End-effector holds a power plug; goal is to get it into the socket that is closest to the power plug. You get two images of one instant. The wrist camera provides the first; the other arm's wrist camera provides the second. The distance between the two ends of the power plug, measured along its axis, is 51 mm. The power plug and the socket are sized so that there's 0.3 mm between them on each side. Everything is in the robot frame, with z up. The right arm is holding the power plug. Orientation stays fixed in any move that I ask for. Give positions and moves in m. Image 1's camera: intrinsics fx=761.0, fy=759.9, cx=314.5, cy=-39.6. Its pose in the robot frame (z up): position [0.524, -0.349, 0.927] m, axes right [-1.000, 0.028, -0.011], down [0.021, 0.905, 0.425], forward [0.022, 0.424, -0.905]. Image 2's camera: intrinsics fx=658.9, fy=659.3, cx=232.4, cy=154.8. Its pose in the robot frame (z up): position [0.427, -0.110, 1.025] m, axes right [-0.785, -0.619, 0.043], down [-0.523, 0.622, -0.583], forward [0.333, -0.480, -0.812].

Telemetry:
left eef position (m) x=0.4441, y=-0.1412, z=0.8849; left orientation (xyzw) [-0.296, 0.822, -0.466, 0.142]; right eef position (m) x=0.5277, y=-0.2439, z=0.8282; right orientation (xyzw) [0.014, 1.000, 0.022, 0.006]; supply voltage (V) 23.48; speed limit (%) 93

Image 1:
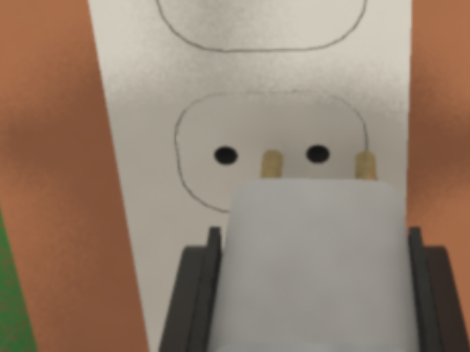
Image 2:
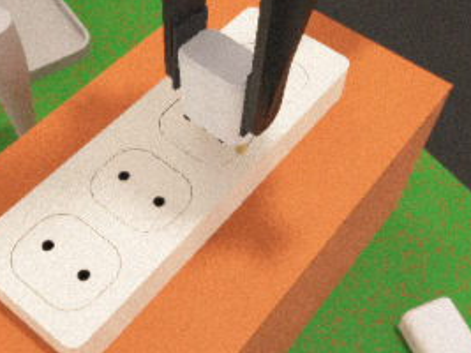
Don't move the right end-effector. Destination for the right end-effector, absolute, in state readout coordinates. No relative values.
x=0.5277, y=-0.2439, z=0.8282
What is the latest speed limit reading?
93%
